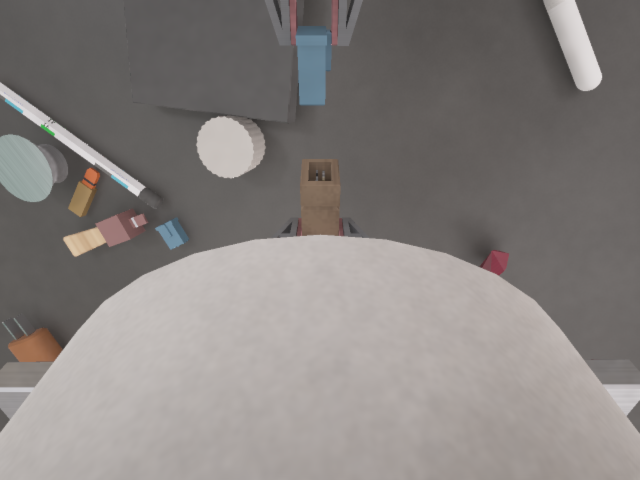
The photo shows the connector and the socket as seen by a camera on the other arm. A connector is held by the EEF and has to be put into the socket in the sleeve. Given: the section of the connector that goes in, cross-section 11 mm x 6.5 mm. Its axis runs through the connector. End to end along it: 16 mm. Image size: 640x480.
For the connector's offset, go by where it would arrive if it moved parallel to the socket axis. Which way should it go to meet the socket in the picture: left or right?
Right
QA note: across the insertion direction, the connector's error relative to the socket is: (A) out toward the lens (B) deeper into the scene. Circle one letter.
B
